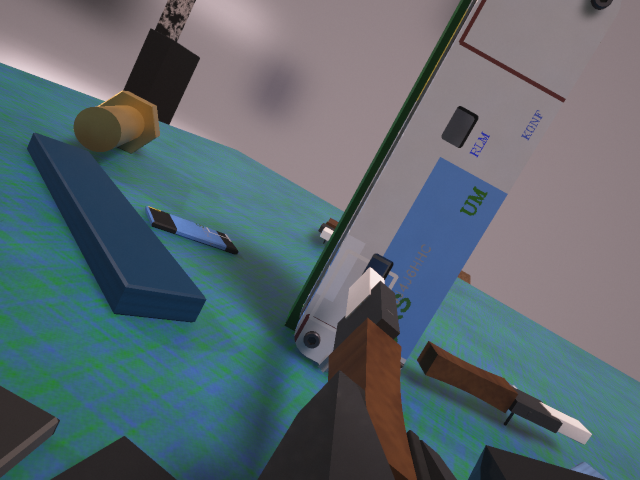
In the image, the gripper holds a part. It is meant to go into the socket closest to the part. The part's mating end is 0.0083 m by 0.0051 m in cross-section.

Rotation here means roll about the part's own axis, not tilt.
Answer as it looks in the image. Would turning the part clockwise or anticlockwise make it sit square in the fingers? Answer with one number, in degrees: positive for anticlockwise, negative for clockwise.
+0.1
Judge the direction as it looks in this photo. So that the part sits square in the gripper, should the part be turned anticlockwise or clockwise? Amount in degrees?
Anticlockwise, 0.1°
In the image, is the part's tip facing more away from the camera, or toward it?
Away
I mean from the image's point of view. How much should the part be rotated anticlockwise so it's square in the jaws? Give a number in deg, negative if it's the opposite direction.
+0.1
